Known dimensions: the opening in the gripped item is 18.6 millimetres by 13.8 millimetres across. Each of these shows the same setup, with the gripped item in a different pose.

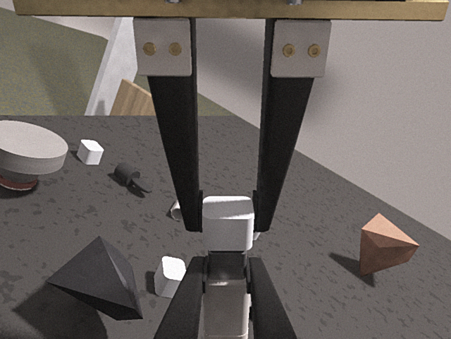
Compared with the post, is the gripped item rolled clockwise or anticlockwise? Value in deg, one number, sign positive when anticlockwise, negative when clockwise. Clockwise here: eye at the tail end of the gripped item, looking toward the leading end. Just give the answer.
0
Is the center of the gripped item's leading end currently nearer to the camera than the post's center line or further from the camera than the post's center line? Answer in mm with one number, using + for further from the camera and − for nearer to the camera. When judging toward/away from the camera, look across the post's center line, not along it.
0.0
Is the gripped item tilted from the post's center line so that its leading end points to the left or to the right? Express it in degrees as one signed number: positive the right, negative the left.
0

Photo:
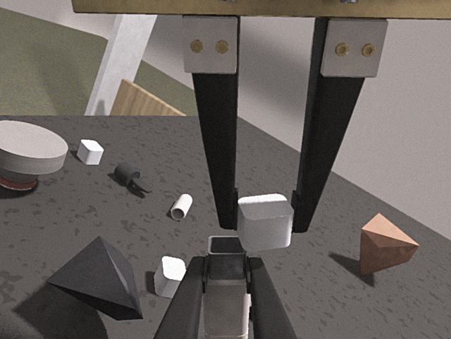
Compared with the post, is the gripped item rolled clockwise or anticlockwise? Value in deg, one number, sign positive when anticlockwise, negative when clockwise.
12
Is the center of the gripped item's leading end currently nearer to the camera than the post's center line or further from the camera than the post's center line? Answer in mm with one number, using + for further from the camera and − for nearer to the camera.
1.4
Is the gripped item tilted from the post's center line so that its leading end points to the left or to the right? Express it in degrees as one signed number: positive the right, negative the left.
0

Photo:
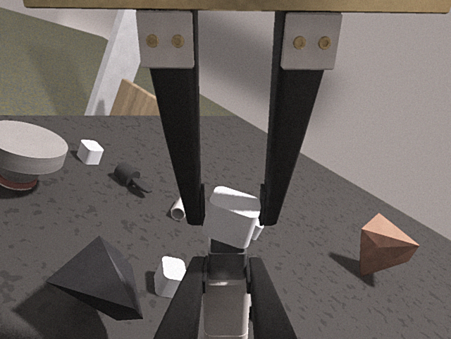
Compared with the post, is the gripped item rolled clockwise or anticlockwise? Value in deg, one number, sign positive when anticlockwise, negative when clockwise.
-14
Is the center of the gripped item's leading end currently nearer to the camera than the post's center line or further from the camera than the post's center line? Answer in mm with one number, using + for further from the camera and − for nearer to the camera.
2.0
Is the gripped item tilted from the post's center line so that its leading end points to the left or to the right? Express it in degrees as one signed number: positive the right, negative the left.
-13

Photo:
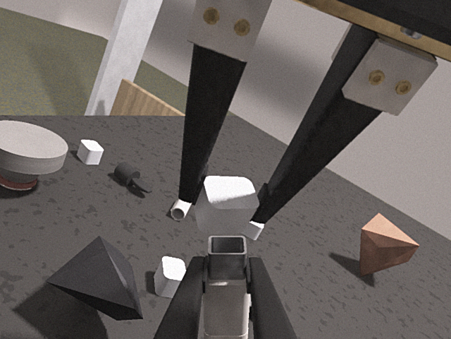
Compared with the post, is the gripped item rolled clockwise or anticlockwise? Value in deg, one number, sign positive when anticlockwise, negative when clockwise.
17
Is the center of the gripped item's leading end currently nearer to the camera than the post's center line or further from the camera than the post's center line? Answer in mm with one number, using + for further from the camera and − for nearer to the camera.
0.2
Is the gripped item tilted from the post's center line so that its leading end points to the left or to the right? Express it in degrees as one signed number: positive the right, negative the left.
-17

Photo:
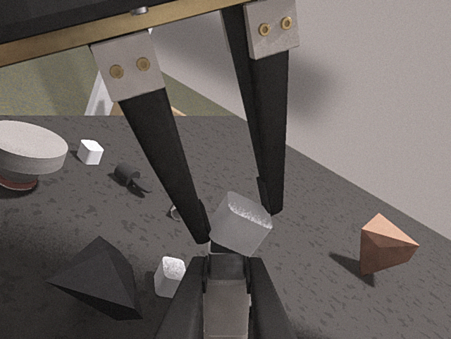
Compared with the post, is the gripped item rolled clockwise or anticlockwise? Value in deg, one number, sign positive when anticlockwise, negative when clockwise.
0
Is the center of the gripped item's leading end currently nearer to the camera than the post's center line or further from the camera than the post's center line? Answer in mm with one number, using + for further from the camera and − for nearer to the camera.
-1.4
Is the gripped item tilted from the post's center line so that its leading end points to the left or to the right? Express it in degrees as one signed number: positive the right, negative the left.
-29

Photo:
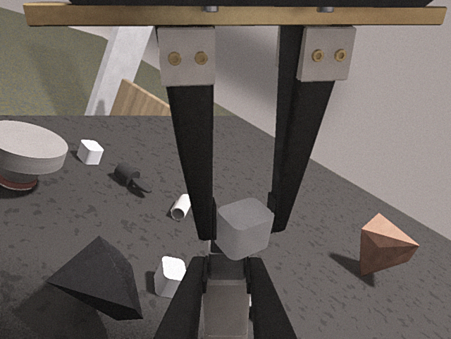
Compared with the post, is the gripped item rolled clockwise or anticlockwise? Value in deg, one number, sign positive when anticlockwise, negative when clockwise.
34
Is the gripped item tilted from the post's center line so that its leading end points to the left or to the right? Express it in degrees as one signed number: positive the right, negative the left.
-6

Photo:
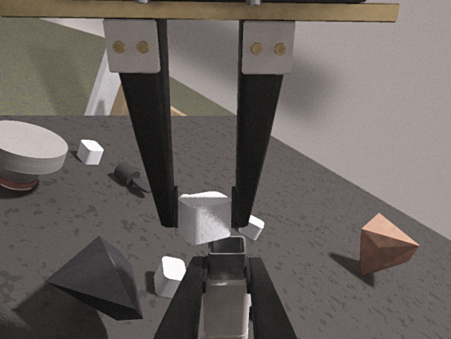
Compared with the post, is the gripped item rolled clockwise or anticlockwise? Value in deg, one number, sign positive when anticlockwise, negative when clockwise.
32
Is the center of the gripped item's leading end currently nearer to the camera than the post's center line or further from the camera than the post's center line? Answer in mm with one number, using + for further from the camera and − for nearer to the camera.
4.2
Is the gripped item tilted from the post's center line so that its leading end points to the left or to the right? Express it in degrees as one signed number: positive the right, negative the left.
-1

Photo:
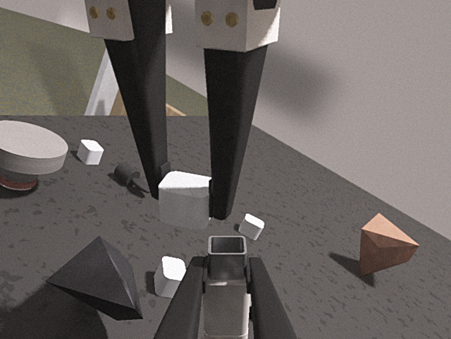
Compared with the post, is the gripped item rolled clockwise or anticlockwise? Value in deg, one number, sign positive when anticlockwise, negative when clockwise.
-13
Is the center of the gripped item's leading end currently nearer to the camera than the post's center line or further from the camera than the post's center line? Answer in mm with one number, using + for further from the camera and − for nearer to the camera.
5.9
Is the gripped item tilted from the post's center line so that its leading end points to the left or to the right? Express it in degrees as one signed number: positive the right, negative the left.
-4
